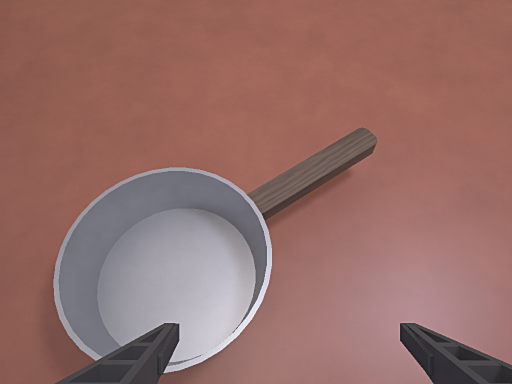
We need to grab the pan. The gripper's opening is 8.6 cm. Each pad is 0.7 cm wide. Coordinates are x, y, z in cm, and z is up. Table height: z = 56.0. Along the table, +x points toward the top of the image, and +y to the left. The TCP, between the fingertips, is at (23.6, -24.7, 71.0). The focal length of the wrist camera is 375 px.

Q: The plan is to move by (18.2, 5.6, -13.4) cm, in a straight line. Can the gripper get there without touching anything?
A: No
